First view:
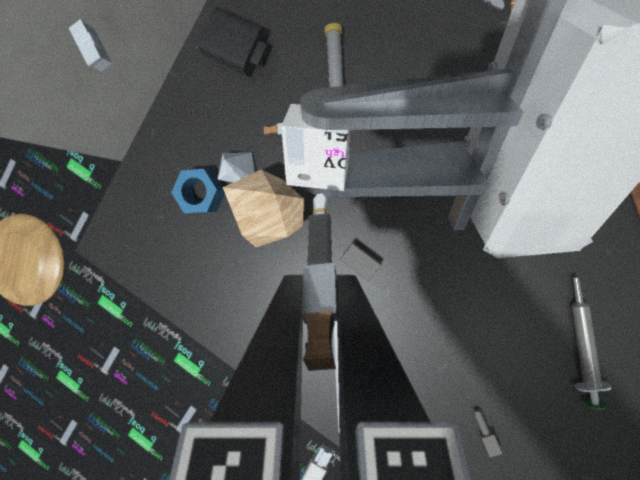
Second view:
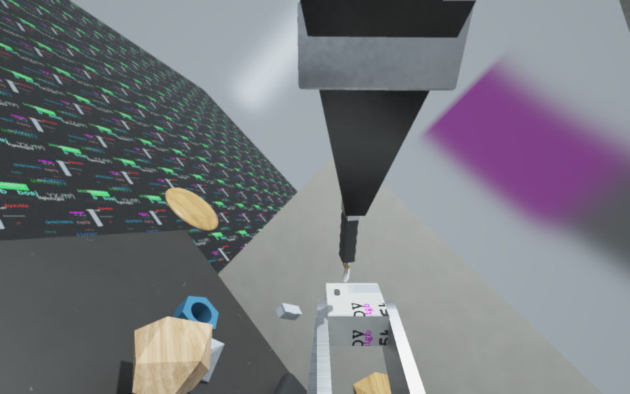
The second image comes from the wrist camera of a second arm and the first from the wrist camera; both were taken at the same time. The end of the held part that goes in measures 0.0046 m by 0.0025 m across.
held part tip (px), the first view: (320, 195)
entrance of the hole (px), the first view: (304, 177)
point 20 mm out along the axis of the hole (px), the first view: (293, 213)
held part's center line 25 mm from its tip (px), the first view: (320, 248)
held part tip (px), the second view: (344, 280)
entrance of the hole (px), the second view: (336, 292)
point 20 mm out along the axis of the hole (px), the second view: (338, 254)
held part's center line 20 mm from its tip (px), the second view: (347, 241)
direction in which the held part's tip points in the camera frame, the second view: [-0.01, 0.90, 0.44]
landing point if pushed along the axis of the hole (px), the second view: (344, 303)
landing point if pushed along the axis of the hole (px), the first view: (325, 174)

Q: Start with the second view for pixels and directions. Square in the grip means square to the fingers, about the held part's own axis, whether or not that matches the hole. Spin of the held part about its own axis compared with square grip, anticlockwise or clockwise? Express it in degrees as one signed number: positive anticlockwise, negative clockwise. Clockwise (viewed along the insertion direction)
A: 10

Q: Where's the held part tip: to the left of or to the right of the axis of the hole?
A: right

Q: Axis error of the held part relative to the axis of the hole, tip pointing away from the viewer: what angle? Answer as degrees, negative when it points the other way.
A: 9

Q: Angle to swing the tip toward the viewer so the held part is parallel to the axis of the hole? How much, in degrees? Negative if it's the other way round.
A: 9

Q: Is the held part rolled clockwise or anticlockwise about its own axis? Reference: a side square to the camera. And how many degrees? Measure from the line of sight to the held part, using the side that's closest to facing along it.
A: Can't tell exactly from this view: somewhere between 7 degrees clockwise and 32 degrees anticlockwise. I'd look again from closer, or from another side.

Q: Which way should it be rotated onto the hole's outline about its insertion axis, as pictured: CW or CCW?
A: CW

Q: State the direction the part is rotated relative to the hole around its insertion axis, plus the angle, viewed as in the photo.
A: counterclockwise, 10°

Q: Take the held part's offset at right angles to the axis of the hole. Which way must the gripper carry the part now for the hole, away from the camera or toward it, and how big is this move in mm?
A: Away from the camera, 8 mm.
